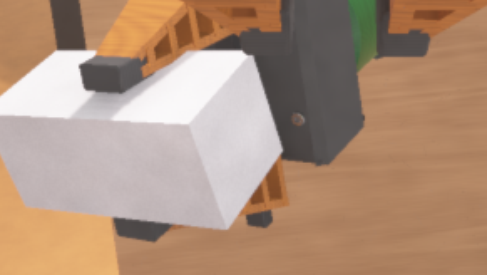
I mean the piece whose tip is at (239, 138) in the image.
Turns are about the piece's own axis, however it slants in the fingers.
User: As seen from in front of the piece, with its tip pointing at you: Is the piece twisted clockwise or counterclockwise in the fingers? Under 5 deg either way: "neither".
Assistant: counterclockwise
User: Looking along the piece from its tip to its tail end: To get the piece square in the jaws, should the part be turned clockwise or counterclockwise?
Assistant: clockwise
